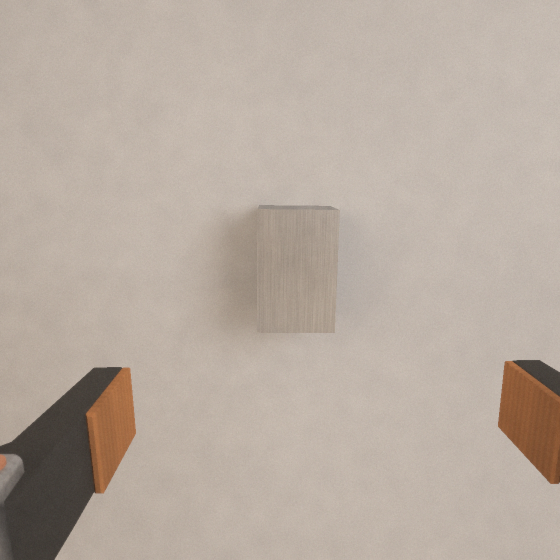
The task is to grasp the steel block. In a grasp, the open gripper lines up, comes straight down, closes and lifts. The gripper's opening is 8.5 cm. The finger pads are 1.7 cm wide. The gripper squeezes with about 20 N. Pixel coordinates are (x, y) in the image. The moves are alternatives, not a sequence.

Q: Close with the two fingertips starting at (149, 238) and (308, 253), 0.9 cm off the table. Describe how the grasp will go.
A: A finger hits the steel block on the way in.

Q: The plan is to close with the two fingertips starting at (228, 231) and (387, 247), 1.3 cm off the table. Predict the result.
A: It's held firmly, and lifts cleanly.

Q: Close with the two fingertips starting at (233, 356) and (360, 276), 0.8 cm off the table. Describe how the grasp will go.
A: It slips out as the fingers close.

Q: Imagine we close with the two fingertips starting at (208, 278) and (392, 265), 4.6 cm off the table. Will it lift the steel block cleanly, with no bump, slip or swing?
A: No.

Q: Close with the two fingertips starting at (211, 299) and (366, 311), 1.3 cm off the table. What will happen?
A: It's held firmly, and lifts cleanly.

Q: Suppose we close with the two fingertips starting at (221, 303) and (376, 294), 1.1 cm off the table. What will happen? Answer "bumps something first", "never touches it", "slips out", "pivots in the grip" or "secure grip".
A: secure grip

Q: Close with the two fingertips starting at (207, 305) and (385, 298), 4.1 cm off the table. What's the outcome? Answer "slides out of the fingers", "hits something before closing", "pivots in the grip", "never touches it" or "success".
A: never touches it

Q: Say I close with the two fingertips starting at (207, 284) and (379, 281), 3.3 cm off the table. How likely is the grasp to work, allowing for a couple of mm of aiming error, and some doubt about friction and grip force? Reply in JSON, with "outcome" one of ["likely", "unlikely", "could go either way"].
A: {"outcome": "could go either way"}
